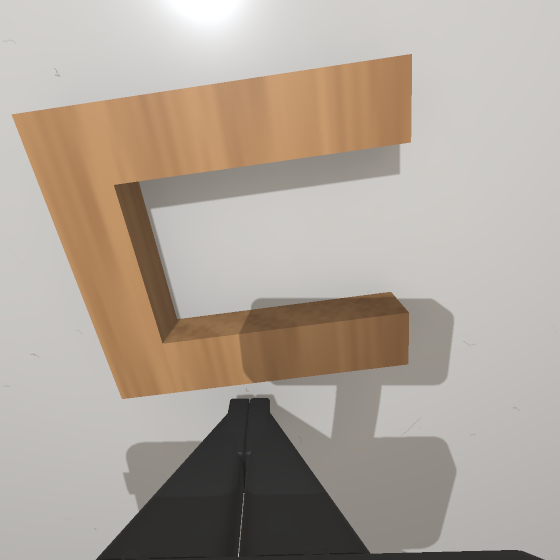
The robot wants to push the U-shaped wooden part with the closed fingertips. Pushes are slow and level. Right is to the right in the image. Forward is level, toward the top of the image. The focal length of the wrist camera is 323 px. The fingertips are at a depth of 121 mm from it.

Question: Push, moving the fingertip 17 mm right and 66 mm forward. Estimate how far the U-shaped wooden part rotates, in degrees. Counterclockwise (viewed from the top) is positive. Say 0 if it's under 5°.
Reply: 21

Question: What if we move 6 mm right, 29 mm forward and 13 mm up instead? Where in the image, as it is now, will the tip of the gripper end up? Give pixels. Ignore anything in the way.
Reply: (263, 374)
